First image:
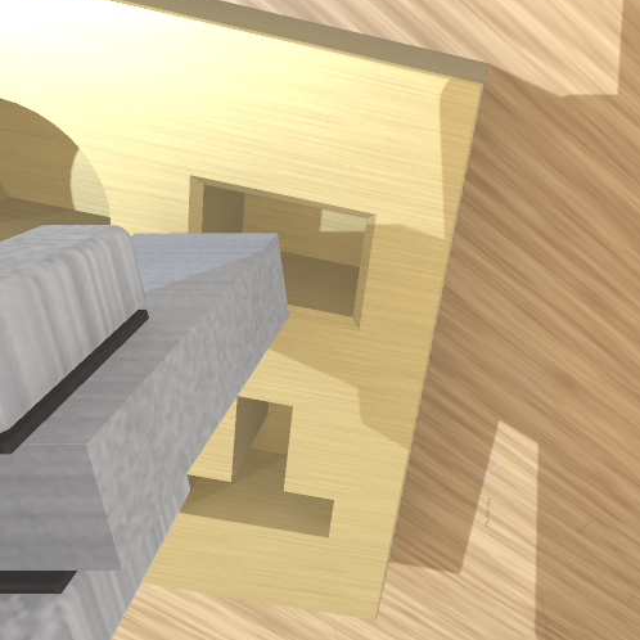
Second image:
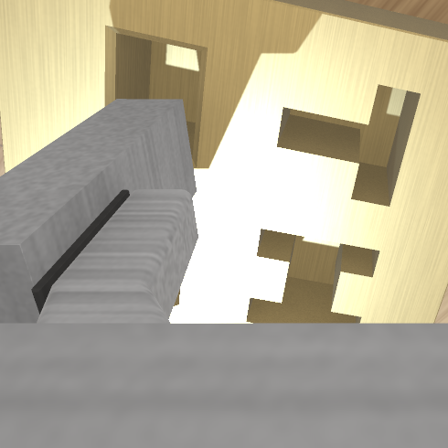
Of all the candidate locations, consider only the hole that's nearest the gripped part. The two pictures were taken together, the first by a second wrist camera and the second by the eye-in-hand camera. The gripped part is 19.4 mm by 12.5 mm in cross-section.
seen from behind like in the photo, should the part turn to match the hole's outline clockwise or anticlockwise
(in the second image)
clockwise

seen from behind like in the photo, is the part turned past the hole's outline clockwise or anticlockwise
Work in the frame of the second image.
anticlockwise

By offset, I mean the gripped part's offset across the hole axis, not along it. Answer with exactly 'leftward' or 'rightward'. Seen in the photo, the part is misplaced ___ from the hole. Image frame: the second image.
rightward

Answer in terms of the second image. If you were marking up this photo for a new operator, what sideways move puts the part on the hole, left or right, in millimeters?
Left, 1 mm

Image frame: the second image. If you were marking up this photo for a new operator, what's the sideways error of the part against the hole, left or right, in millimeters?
Right, 1 mm

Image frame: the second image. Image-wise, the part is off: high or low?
Low

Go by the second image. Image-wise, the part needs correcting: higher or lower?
Higher

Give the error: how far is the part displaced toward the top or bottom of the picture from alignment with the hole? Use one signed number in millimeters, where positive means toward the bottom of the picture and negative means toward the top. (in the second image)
+8 mm
